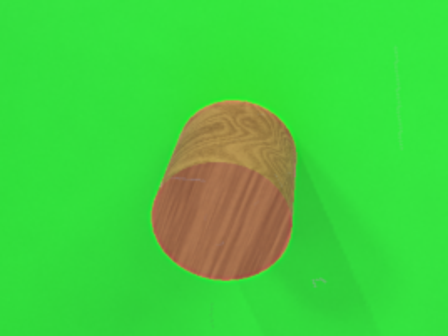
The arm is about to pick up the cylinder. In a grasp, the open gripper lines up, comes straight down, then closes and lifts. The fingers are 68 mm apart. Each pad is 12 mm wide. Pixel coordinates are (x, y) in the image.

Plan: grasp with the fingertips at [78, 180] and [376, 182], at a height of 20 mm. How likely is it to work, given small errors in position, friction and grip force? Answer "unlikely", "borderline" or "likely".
likely
